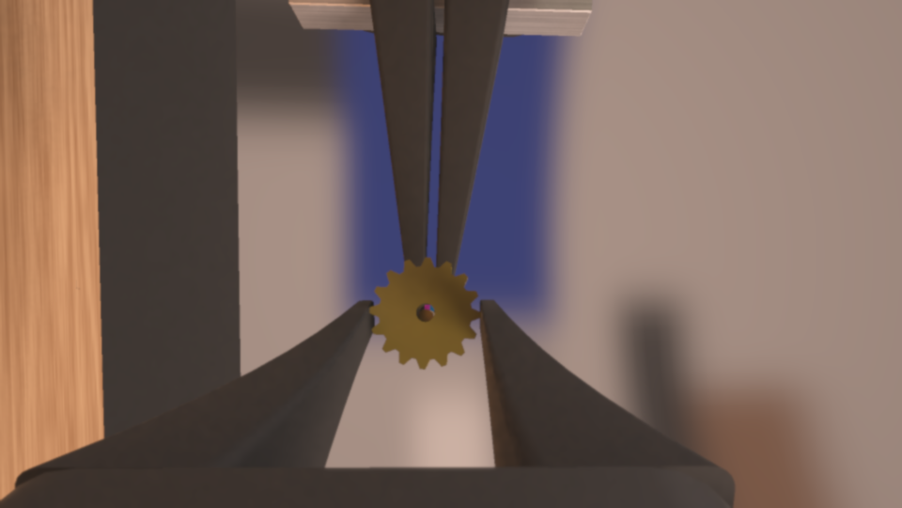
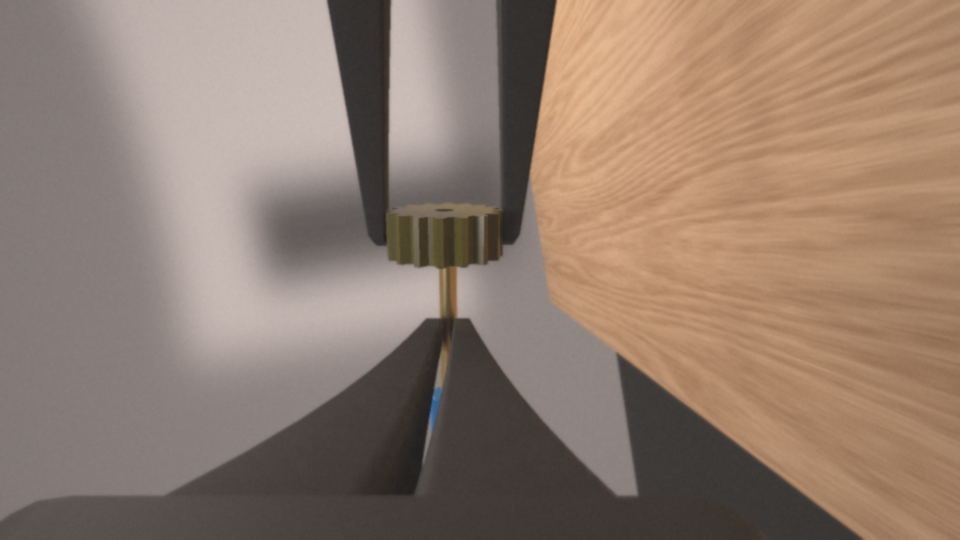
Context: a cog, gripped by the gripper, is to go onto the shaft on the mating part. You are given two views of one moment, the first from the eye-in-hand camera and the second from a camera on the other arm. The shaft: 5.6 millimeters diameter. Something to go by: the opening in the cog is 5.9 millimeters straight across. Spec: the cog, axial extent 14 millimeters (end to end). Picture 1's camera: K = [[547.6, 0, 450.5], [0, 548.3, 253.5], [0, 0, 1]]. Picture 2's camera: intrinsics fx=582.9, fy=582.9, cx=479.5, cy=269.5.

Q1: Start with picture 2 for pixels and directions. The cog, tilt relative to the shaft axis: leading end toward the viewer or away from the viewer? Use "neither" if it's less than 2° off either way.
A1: neither
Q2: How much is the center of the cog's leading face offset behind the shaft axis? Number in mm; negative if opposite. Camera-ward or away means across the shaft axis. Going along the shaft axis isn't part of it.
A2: -1
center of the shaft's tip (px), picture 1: [425, 317]
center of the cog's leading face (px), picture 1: [427, 313]
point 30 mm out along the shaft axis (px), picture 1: [420, 316]
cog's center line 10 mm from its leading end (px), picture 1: [425, 312]
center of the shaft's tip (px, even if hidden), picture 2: [447, 264]
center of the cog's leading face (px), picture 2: [445, 255]
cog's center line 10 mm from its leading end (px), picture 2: [444, 223]
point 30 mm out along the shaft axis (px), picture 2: [446, 165]
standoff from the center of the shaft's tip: 3 mm
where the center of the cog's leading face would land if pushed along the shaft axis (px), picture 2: [445, 265]
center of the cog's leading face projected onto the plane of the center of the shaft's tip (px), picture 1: [428, 313]
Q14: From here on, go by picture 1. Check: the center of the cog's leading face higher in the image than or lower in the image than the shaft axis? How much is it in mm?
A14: 1 mm higher
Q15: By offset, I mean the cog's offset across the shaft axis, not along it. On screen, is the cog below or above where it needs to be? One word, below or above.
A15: above
